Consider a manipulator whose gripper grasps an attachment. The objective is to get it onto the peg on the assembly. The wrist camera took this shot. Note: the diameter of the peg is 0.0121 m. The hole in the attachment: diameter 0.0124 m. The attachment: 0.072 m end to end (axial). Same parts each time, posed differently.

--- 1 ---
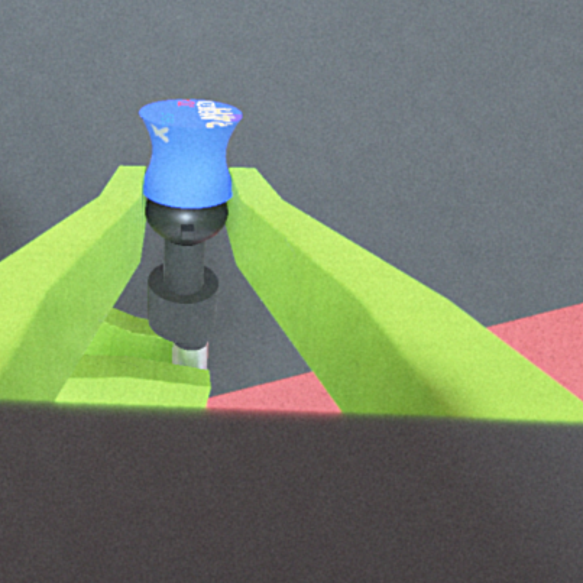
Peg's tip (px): (190, 339)

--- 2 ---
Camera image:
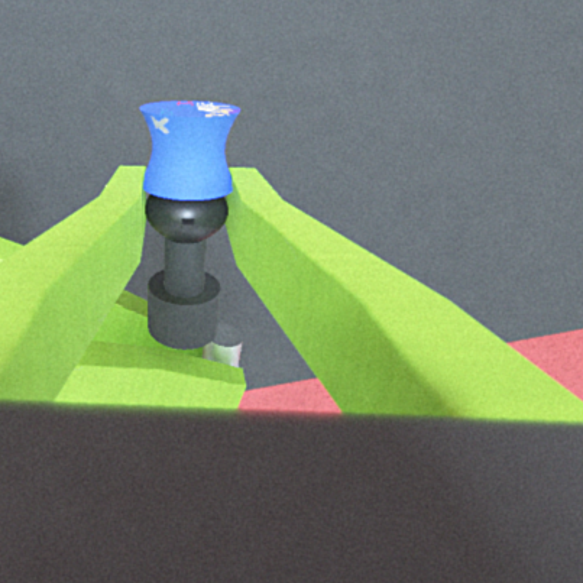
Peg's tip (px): (224, 334)
